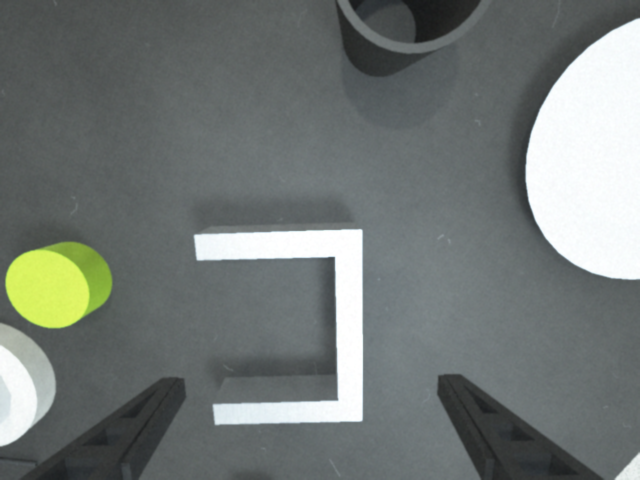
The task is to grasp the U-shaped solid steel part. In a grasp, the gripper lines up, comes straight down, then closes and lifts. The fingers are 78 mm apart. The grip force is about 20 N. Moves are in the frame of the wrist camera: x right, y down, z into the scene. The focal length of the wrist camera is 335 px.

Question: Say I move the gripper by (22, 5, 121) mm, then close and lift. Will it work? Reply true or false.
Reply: true

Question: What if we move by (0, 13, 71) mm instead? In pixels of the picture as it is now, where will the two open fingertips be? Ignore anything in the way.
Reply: (240, 352) and (389, 350)

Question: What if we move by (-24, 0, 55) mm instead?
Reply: (180, 336) and (345, 334)
